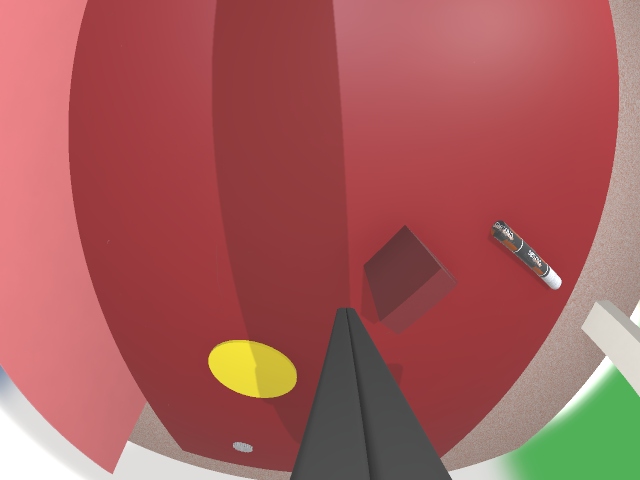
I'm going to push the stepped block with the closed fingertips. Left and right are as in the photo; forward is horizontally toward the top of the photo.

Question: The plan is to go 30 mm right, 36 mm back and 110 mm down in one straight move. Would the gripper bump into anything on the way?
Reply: Yes.
